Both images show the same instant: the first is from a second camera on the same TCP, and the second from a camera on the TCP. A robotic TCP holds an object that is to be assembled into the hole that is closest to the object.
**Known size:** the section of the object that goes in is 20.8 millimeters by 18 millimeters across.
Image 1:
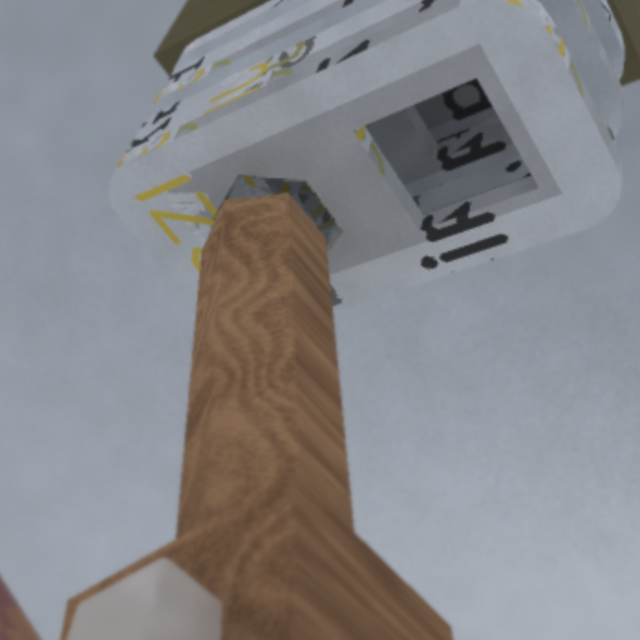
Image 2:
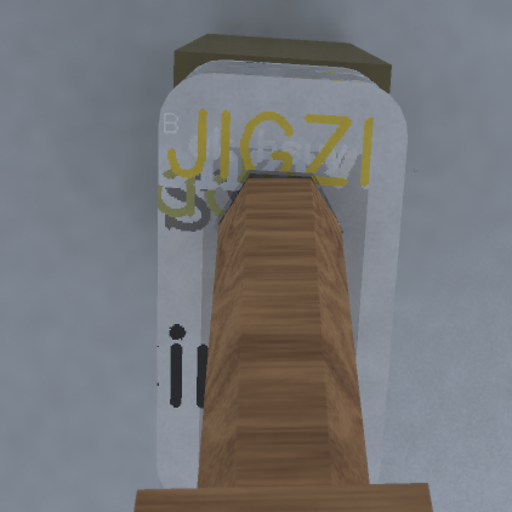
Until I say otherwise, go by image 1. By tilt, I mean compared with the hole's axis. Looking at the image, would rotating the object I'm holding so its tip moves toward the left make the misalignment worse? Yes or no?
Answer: Yes

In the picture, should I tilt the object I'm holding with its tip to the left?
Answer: No
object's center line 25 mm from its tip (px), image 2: [281, 306]

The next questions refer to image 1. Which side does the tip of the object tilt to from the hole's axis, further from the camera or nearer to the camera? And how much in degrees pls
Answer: further, 14°

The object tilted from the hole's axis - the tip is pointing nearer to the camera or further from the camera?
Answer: further
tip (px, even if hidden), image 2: [280, 224]
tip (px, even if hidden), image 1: [263, 242]
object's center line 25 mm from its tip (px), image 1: [263, 328]
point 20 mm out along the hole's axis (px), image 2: [279, 255]
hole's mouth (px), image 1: [277, 225]
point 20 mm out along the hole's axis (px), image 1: [247, 304]

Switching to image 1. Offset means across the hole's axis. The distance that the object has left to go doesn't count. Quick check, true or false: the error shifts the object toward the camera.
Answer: False

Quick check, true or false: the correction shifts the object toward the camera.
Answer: True

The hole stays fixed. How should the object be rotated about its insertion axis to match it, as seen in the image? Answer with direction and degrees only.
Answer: clockwise 3 degrees

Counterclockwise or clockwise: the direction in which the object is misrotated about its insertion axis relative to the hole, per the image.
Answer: counterclockwise

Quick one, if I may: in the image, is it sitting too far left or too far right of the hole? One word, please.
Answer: left

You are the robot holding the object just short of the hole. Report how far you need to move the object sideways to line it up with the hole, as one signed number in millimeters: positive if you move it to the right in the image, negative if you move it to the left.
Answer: +1 mm
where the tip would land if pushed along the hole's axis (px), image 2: [279, 219]
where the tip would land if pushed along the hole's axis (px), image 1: [269, 227]
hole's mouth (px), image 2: [278, 228]
